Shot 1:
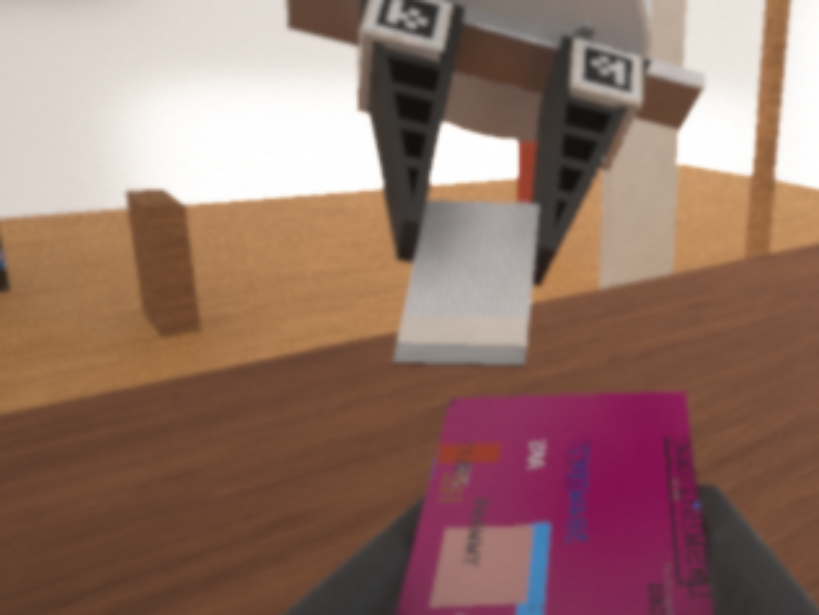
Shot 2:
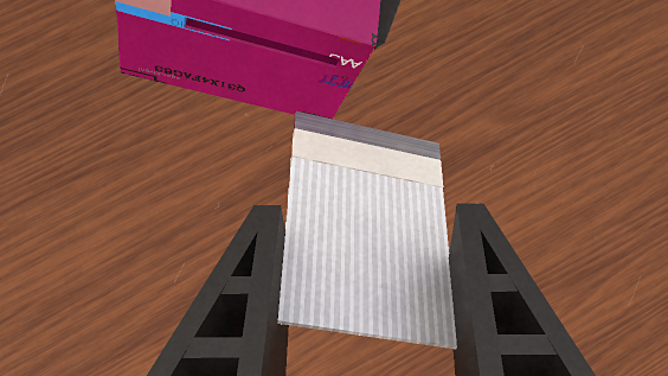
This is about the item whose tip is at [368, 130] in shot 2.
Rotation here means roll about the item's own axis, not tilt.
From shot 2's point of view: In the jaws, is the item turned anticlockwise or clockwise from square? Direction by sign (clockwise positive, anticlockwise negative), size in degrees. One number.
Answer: 16
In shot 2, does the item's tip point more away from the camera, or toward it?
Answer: away
